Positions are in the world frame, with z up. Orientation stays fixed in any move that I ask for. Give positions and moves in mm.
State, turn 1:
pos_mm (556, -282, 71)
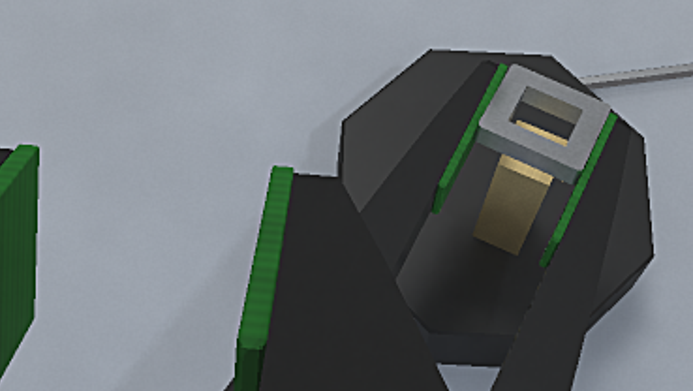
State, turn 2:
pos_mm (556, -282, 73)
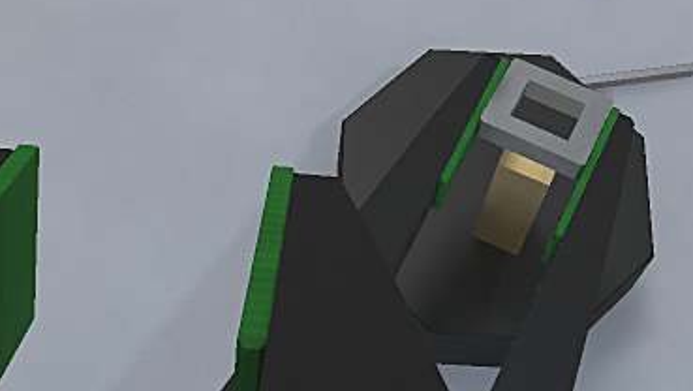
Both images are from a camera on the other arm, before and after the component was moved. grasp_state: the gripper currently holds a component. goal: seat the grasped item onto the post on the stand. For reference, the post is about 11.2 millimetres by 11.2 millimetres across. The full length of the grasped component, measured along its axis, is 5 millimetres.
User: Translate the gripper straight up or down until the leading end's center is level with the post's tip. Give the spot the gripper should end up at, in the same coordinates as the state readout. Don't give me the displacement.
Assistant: (556, -282, 65)
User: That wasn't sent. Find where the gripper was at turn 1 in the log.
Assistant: (556, -282, 71)
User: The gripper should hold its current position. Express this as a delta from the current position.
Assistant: (0, 0, 0)
